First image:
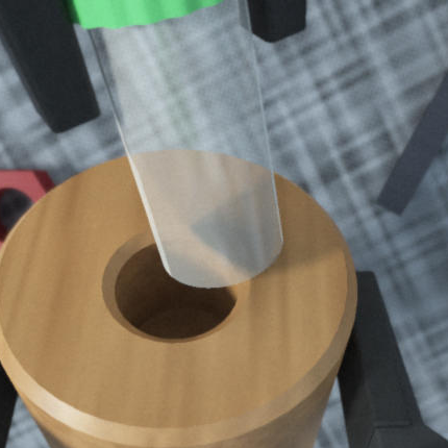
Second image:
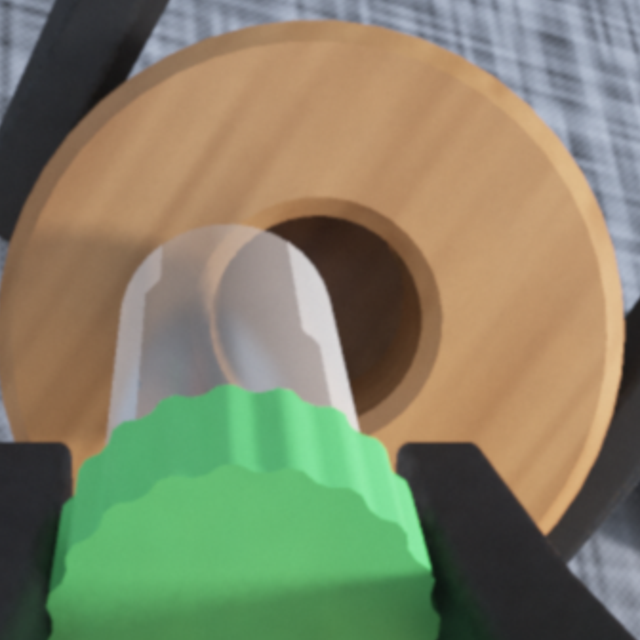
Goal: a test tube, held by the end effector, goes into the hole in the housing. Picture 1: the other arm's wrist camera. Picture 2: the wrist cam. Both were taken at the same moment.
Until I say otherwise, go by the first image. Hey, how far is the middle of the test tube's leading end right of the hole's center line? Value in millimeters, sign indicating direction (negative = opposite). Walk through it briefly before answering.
Leading end at (223, 250), hole at (176, 279)
Gap along the axis ≈ 2.9 mm
Pushed straight in, it lands at (223, 260)
Its miss has a component of 47.3 px right
Scale that way ≈ 5.45 px/mm
Offset = 47.3 / 5.45 = 8.7 mm
=> 8.7
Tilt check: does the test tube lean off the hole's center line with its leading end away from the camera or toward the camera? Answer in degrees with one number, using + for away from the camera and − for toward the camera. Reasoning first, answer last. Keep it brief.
If it were straight, the test tube would be seen about 40° from end-on
It's seen about 52° from end-on
Its back end leans 52 - 40 = 12° away from the camera, so its leading end points toward the camera
=> -12
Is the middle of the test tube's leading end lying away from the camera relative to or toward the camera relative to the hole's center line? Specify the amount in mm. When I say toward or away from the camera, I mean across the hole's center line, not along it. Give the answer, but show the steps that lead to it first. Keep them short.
Leading end at (223, 250), hole at (176, 279)
Gap along the axis ≈ 2.9 mm
Pushed straight in, it lands at (223, 260)
Its miss has a component of 17.9 px away from the camera
Scale that way ≈ 4.29 px/mm
Offset = 17.9 / 4.29 = 4.2 mm
=> away, 4.2 mm
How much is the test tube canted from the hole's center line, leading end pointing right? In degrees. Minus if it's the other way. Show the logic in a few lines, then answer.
Leading end at (223, 250)
30 mm back along its center line: (186, 95)
If it were straight, that would be at (224, 115)
The difference has a component of 36.8 px left
At about 6.84 px/mm, that's 36.8 / 6.84 = 5.4 mm
Its back end leans asin(5.4 / 30) = 10° that way, so its leading end points right
=> 10
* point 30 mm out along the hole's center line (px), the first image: (164, 152)
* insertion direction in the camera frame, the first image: [-0.01, 0.58, 0.82]
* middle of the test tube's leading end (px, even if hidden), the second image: (225, 322)
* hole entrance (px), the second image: (316, 325)
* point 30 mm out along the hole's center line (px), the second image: (324, 367)
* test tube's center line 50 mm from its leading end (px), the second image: (239, 578)
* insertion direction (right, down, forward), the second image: [0.06, -0.25, 0.97]
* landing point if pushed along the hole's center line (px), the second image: (226, 319)
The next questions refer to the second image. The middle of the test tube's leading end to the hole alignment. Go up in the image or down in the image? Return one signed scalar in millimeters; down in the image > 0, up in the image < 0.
0.5
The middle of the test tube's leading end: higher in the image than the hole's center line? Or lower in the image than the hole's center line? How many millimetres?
higher, 0.5 mm
